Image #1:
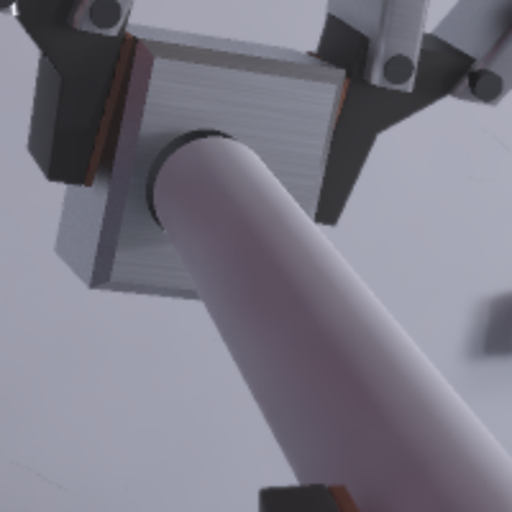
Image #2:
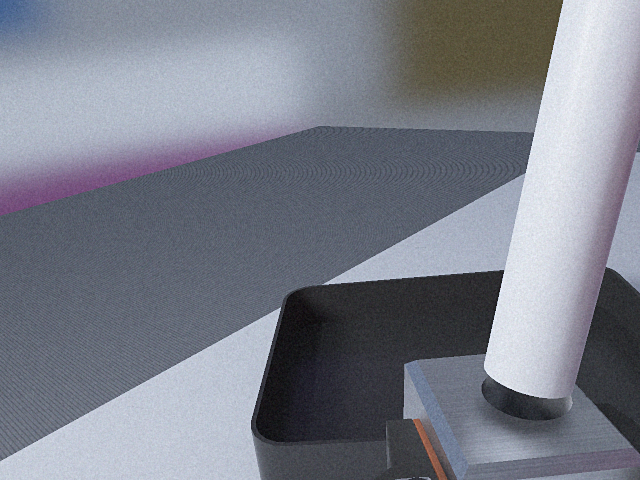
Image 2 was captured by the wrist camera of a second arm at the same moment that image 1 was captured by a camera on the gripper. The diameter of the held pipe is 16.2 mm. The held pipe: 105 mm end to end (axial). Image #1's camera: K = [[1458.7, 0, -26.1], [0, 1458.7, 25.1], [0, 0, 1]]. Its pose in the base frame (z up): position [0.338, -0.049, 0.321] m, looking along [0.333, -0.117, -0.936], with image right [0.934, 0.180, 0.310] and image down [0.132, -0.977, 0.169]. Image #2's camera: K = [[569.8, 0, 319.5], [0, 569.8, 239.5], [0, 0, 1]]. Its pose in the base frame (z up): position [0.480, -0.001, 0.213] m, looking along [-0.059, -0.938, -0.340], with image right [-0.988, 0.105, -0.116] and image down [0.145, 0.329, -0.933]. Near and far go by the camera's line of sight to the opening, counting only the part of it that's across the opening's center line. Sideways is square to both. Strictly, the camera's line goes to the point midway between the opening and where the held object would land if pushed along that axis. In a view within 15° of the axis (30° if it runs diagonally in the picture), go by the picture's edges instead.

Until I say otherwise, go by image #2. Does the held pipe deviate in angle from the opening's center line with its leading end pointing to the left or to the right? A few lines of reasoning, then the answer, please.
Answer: Leading end at (527, 375)
50 mm back along its center line: (592, 107)
If it were straight, that would be at (554, 106)
The difference has a component of 38.7 px to the right
At about 6.64 px/mm, that's 38.7 / 6.64 = 5.8 mm
Its rear end leans asin(5.8 / 50) = 7° that way, so its leading end points to the left
=> left
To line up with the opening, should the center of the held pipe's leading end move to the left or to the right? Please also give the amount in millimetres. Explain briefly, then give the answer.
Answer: Leading end at (527, 375), opening at (525, 393)
Gap along the axis ≈ 3.9 mm
Pushed straight in, it lands at (525, 393)
Its miss has a component of 0.1 px to the right
Scale that way ≈ 5.61 px/mm
Offset = 0.1 / 5.61 = 0.0 mm
=> 0.0 mm
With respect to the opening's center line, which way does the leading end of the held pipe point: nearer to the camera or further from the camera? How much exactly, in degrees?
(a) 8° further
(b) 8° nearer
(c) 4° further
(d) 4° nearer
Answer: b
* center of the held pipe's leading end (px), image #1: (211, 193)
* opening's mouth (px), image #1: (201, 186)
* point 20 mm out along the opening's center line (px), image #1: (261, 227)
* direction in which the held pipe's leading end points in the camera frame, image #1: [-0.05, -0.20, 0.98]
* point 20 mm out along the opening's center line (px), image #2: (535, 298)
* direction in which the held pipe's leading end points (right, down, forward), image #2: [-0.13, 0.96, 0.25]
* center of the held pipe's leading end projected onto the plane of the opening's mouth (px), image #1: (201, 186)
